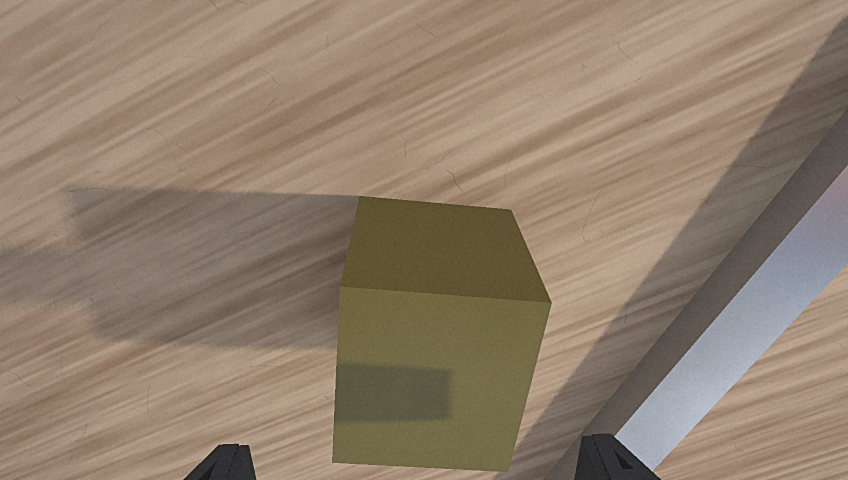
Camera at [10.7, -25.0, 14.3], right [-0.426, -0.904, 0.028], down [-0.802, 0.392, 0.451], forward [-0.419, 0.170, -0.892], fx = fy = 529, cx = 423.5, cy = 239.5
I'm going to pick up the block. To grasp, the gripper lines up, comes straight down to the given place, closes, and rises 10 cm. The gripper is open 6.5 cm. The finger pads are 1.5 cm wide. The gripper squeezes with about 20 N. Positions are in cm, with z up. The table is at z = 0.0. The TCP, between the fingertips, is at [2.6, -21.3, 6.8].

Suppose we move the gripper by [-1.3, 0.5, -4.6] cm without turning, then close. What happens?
It's held firmly, and lifts cleanly.

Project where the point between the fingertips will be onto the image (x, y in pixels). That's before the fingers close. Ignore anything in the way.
[417, 369]

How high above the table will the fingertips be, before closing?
2.2 cm

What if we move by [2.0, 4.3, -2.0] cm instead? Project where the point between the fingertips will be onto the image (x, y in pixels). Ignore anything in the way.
[211, 402]

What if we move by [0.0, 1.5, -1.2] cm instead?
[358, 441]
